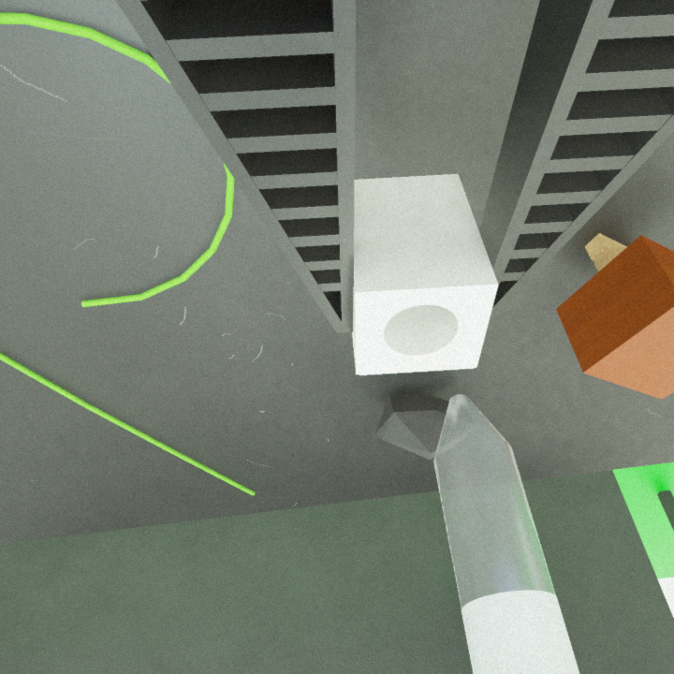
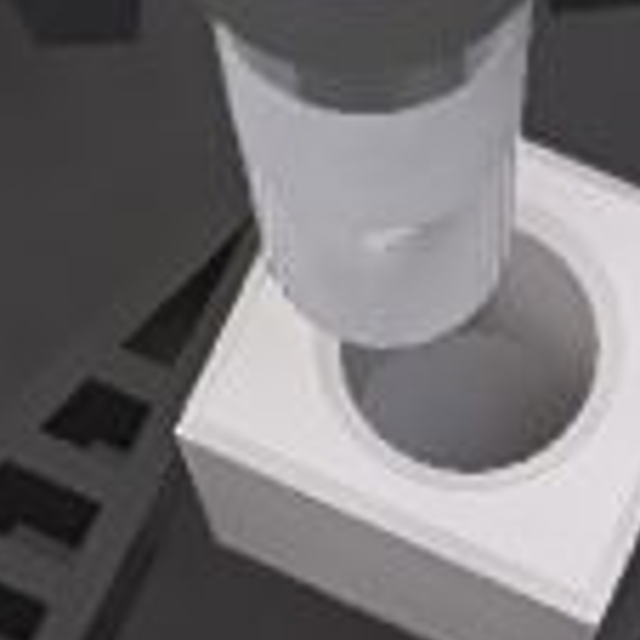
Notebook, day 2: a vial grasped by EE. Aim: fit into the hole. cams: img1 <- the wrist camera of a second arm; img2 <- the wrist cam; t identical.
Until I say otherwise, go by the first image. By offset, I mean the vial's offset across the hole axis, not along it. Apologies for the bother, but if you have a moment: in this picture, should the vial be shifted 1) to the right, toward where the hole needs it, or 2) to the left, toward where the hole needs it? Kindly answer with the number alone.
2

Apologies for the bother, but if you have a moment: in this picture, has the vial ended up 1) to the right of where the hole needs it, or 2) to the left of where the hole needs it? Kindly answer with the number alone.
1

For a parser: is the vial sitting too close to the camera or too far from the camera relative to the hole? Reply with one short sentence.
It is too close to the camera.
